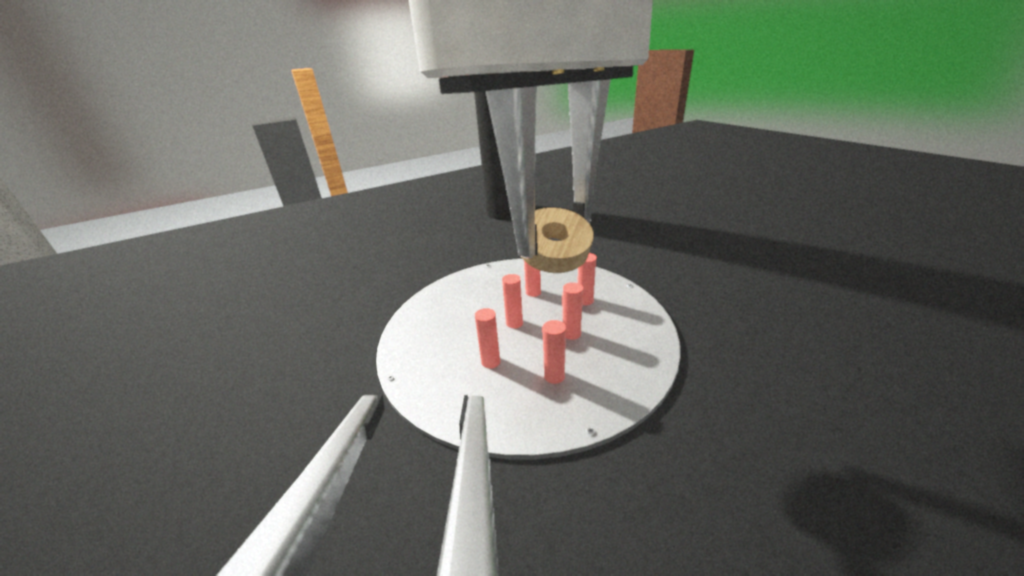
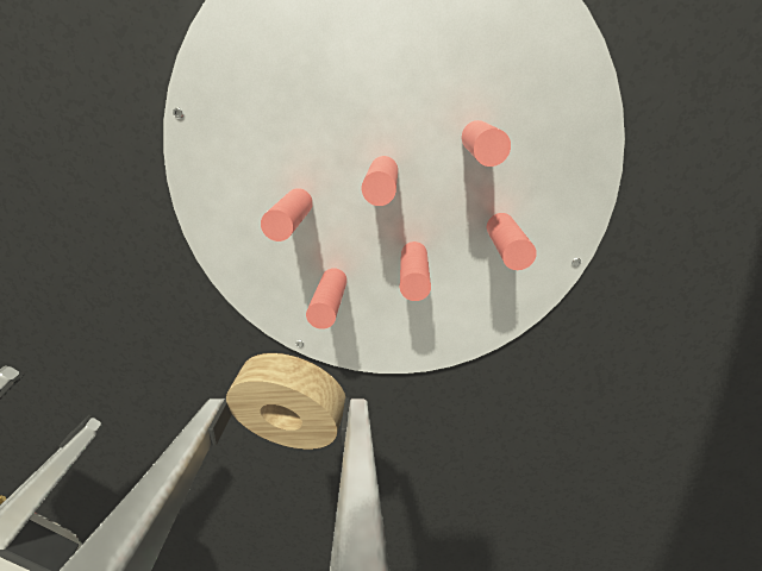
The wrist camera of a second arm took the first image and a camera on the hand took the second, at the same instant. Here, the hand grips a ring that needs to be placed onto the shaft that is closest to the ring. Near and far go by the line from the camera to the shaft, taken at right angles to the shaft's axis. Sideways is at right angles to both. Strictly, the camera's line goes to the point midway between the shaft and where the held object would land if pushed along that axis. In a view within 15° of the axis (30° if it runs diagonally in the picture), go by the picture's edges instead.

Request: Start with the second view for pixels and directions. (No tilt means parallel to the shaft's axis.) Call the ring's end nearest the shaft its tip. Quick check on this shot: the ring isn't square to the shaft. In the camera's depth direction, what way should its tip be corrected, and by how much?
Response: Away from the camera, 18°
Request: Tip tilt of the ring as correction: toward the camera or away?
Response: As correction, the tip should be tilted 18° away from the camera.
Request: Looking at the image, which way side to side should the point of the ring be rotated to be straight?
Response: Left
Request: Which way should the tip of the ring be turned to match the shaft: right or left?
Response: Left
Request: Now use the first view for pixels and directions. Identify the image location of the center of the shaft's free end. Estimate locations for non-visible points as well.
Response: (554, 326)
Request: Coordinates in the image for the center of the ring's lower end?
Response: (553, 247)
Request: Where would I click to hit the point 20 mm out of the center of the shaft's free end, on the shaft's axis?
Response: (553, 302)
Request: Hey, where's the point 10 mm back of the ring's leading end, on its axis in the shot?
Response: (555, 234)
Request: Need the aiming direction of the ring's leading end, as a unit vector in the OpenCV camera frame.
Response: [-0.03, 0.65, 0.76]
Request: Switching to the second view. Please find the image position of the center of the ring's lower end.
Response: (293, 389)
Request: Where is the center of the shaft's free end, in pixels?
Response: (320, 316)
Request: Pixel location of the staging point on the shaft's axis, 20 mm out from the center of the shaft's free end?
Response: (312, 336)
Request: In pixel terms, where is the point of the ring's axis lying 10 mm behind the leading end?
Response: (284, 411)
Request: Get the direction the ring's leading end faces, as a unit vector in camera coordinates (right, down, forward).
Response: [0.22, -0.64, 0.74]
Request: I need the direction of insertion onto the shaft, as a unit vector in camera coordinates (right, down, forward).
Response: [0.06, -0.43, 0.90]
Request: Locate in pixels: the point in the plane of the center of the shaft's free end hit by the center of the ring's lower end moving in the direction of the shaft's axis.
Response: (321, 315)
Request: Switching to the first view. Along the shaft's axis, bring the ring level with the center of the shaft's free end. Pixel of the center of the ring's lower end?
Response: (553, 326)
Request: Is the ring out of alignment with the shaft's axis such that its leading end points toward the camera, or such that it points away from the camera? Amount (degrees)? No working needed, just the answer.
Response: 17 degrees away
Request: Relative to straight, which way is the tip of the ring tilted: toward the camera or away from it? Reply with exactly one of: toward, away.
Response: away
